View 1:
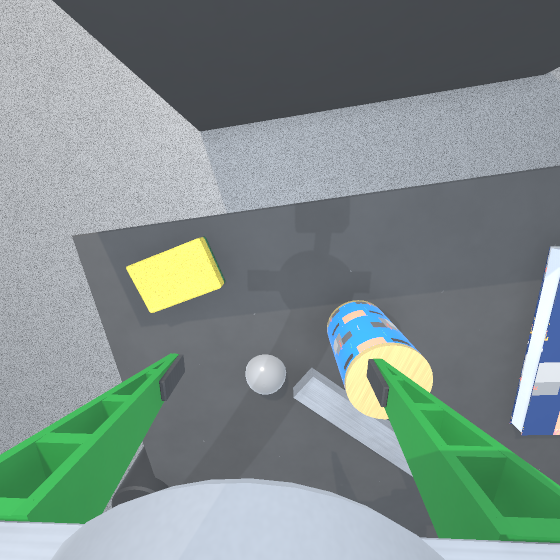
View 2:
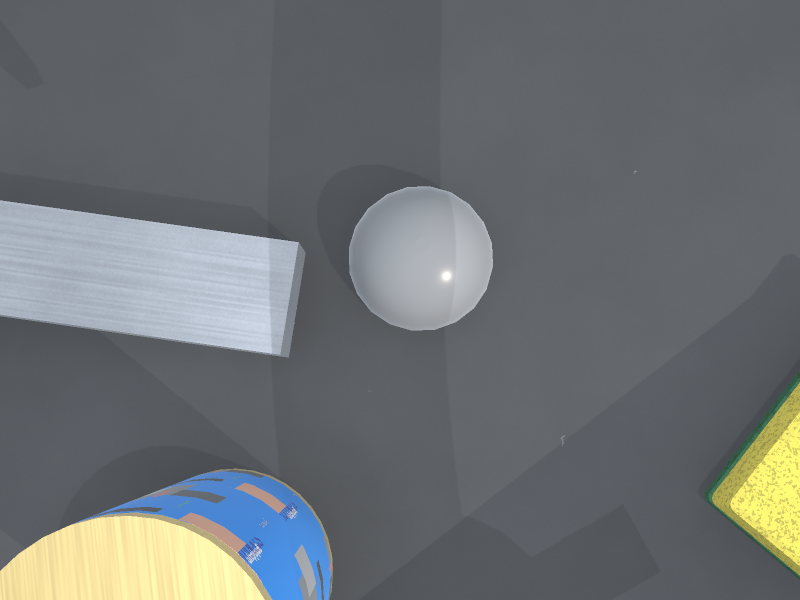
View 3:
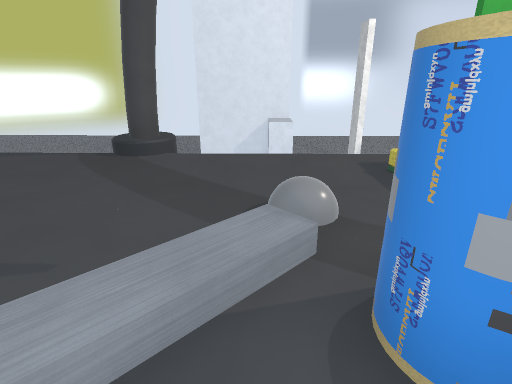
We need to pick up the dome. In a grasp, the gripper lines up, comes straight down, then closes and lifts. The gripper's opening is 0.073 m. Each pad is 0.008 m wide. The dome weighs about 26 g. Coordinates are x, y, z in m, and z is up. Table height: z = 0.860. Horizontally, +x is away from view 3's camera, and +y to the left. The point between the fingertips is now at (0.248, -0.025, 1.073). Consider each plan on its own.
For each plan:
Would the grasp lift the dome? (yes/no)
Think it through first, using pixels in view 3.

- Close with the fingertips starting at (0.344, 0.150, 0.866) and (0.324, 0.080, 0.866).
Open fingertips: (265, 183) and (347, 190)
Their height above the table: 0.006 m
Way in: clear.
Between the pads: nothing. They close 0.010 m to the side of it.
Answer: no

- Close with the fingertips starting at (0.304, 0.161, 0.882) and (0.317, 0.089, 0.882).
Open fingertips: (253, 180) and (340, 176)
Their height above the table: 0.022 m
Way in: clear.
The fingers overlap it by 0.003 m from their tips.
They meet a corner or a slope.
That's too steep for friction to hold.
Answer: no
